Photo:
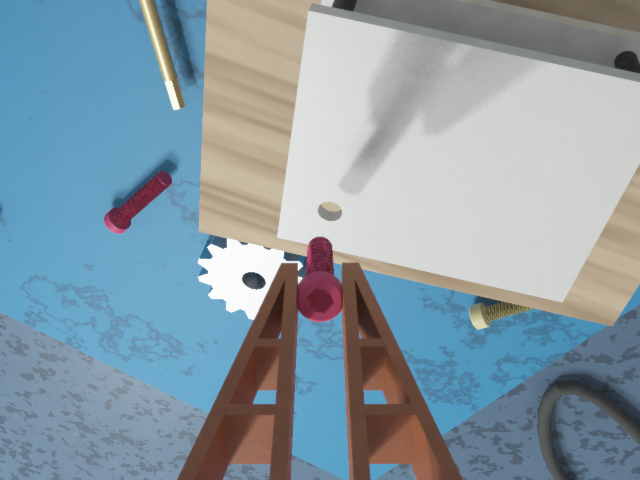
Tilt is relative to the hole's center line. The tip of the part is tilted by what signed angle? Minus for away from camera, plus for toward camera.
-26°

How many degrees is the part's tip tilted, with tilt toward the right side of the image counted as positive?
-4°

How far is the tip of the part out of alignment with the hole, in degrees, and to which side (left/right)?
4 degrees, left
